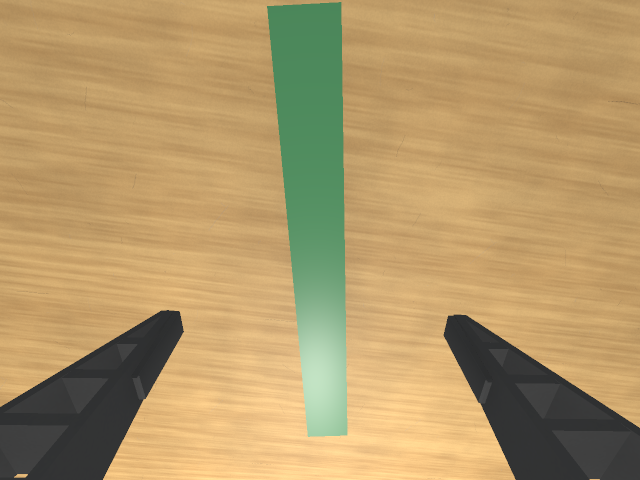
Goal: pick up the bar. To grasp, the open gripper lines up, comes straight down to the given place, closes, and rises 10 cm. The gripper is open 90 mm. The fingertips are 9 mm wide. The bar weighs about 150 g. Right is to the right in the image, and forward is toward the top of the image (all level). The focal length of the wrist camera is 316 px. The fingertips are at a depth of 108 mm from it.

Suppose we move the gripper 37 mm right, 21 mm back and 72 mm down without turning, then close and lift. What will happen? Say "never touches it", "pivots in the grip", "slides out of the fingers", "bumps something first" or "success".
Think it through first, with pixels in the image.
Open fingertips: (302, 268) and (457, 271)
Their height above the table: 9 mm
Way in: a finger hits the bar at (297, 289).
Answer: bumps something first

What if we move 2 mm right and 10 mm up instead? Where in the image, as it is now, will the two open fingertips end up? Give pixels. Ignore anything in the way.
(175, 342) and (462, 346)

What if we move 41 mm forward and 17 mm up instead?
(122, 231) and (499, 238)

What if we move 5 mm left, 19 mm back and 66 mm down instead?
(226, 271) and (388, 274)
